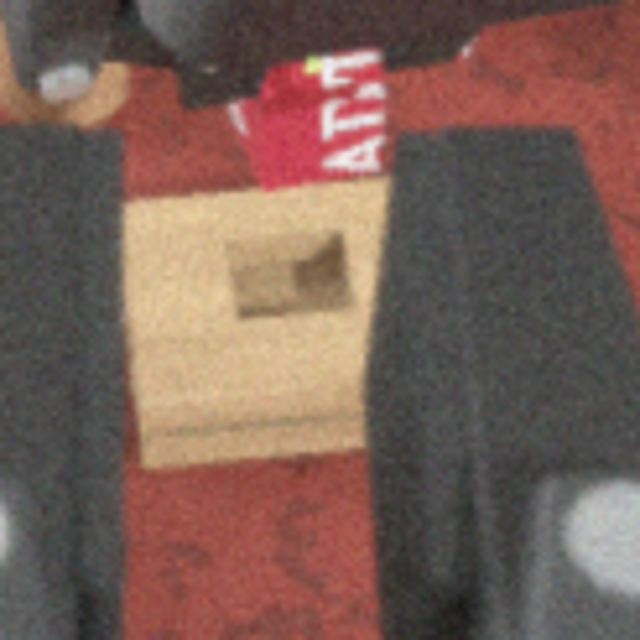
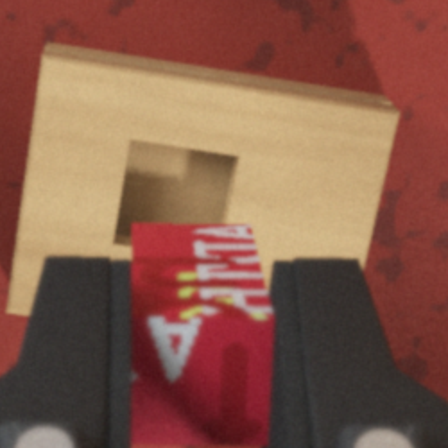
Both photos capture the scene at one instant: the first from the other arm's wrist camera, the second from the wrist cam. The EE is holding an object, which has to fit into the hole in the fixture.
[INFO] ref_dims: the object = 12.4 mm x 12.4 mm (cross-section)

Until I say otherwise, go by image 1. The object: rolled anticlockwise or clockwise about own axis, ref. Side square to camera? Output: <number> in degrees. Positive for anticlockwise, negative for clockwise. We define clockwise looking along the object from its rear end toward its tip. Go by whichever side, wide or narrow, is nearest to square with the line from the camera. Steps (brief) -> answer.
Across its tip, its midline runs from [247, 154] to [362, 131]
Square to the camera, that would run from [244, 143] to [365, 142]
So it's rolled about 16° anticlockwise
Answer: 16
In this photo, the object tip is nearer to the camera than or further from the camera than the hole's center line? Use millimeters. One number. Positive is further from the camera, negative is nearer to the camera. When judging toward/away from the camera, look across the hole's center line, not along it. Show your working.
Image 1: tip at [305, 142], hole at [290, 273]
Image 2: tip at [189, 279], hole at [175, 200]
Let g be the gap along the axis, d the offset away from image 1's camera, and s the offset to the right in image 1
s ≈ 1.7 mm
In image 1 it looks 13.5 mm out along the axis: 0.73 g + 0.68 d = 13.5
In image 2 it looks 8.5 mm out along the axis: 0.26 g - 0.88 d + 0.39 s = 8.5
Solving: g = 21.0 mm, d = -2.7 mm
Answer: -2.7
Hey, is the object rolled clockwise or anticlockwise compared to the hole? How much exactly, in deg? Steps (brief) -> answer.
Across its tip, its midline runs from [247, 154] to [362, 131]
Matched to the hole, that would run from [245, 148] to [364, 137]
So it's rolled about 9° anticlockwise
Answer: Anticlockwise, 9 degrees
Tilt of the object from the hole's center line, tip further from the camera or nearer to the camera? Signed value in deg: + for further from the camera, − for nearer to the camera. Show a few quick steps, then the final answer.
Tip at [305, 142]
10 mm back along its center line: [304, 69]
If it were straight, that would be at [304, 67]
The difference has a component of 2.2 px nearer to the camera
At about 6.19 px/mm, that's 2.2 / 6.19 = 0.4 mm
Its rear end leans asin(0.4 / 10) = 2° that way, so its tip points further from the camera
Answer: 2
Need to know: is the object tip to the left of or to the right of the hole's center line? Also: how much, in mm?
Right, 1.7 mm
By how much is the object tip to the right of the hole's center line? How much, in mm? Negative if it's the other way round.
1.7
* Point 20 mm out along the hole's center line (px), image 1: [288, 132]
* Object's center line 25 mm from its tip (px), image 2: [200, 376]
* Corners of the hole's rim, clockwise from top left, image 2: [130, 139], [239, 156], [219, 260], [112, 244]
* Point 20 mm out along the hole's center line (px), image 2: [181, 250]
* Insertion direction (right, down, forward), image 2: [0.01, -0.33, 0.94]
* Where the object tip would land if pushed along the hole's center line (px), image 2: [182, 224]
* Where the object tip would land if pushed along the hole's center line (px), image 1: [306, 290]
